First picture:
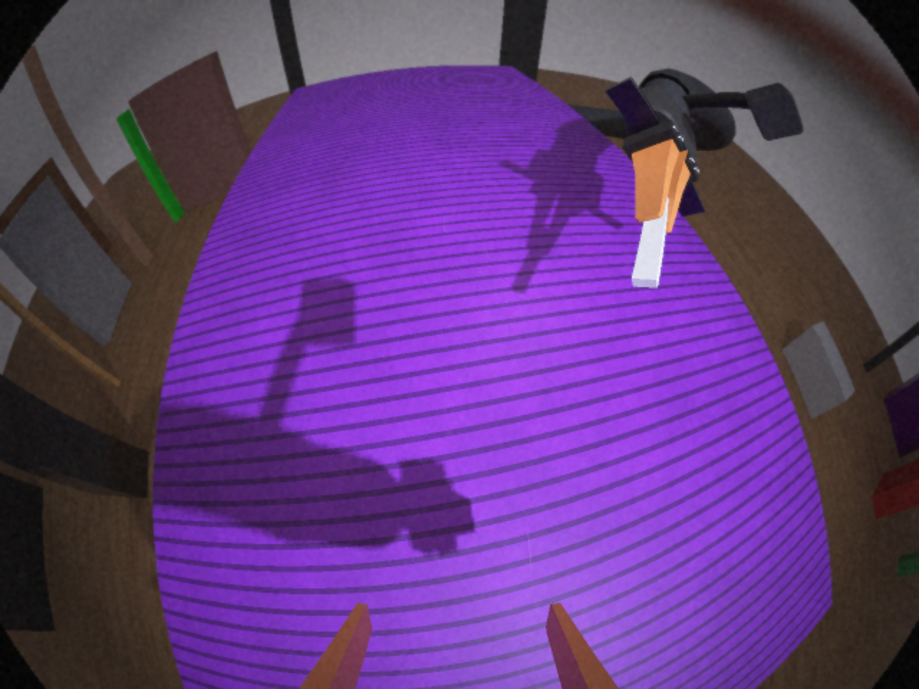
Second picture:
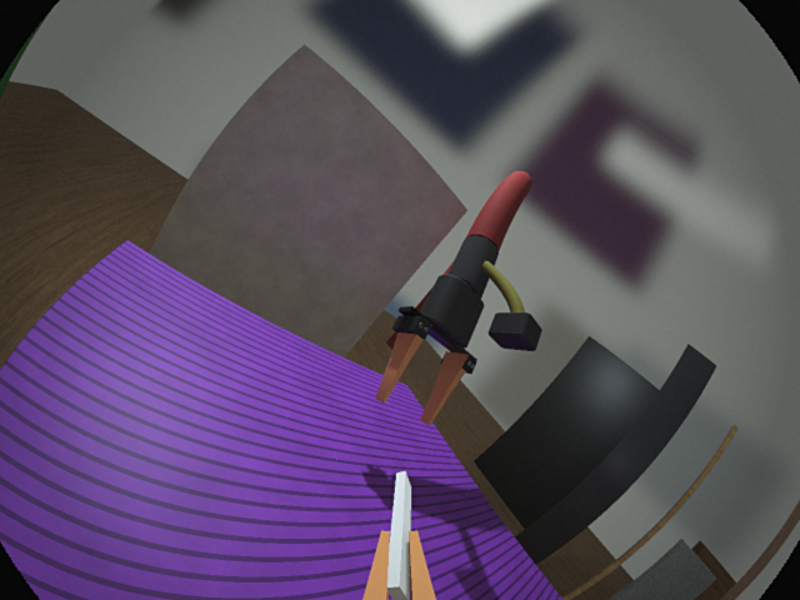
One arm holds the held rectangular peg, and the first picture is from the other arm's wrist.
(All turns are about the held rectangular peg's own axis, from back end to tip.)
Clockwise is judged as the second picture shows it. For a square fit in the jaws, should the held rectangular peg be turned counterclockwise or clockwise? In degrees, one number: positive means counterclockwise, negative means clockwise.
-17
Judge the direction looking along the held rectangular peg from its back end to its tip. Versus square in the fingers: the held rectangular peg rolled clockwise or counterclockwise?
counterclockwise
